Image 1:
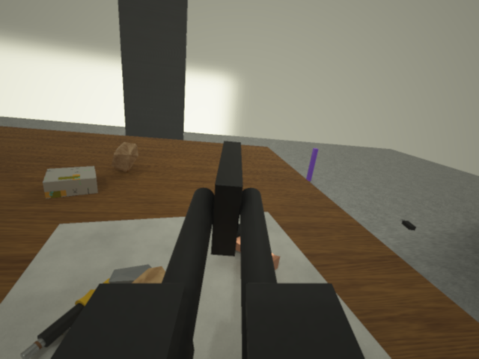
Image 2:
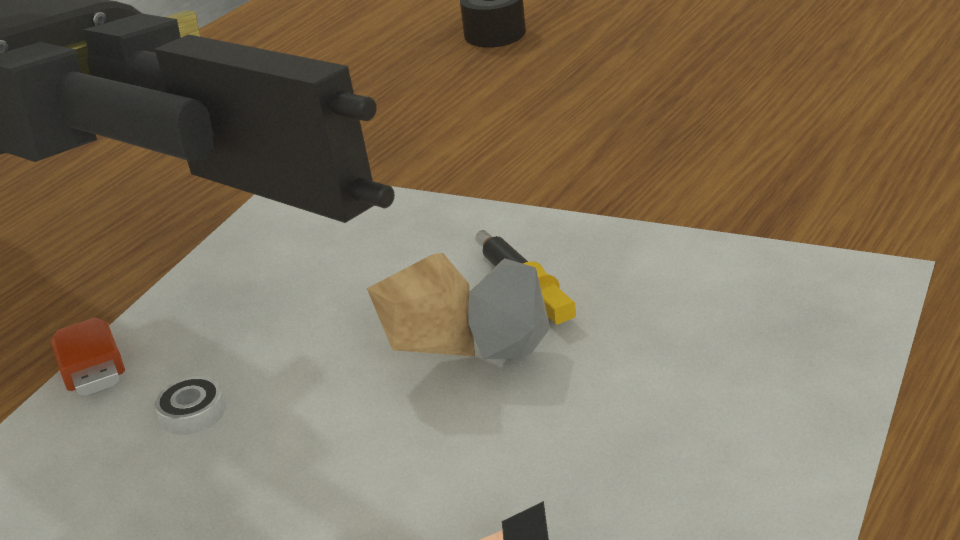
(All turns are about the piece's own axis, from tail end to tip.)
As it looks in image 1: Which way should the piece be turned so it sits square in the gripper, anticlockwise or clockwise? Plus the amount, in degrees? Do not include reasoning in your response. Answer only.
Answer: 5° anticlockwise
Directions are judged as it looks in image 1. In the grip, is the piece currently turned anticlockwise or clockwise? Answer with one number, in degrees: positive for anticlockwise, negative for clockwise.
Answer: -5
